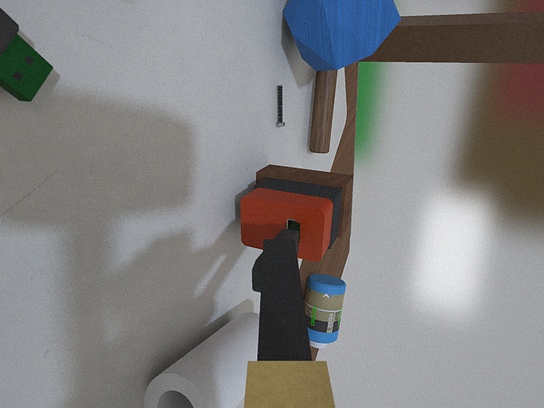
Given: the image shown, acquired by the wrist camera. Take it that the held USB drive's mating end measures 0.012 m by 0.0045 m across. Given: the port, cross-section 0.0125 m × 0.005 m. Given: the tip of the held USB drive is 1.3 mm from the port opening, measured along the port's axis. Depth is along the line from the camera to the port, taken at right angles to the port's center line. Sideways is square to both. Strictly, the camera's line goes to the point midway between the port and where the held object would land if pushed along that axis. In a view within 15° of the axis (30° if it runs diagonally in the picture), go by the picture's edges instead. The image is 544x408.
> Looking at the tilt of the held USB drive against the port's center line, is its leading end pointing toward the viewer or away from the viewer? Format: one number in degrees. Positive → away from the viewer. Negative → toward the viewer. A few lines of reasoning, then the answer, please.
If it were straight, the held USB drive would be seen about 31° from end-on
It's seen about 29° from end-on
Its back end leans 31 - 29 = 2° toward the viewer, so its leading end points away from the viewer
=> 2
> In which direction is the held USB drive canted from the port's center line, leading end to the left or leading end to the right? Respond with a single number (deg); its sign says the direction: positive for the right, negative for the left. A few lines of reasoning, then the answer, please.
Leading end at (296, 232)
50 mm back along its center line: (264, 276)
If it were straight, that would be at (259, 277)
The difference has a component of 3.6 px to the right
At about 2.27 px/mm, that's 3.6 / 2.27 = 1.6 mm
Its back end leans asin(1.6 / 50) = 2° that way, so its leading end points to the left
=> -2
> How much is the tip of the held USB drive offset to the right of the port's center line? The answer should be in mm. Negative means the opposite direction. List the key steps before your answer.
Leading end at (296, 232), port at (291, 230)
Gap along the axis ≈ 1.3 mm
Pushed straight in, it lands at (297, 231)
Its miss has a component of 5.0 px to the right
Scale that way ≈ 1.74 px/mm
Offset = 5.0 / 1.74 = 2.9 mm
=> 2.9
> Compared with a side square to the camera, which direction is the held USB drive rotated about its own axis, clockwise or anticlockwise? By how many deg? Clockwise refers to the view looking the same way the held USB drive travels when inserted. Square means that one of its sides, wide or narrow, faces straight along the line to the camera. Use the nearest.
anticlockwise, 31°
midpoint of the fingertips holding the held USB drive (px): (278, 260)
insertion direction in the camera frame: [0.39, -0.33, 0.86]
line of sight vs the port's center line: 32°
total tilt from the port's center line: 3°
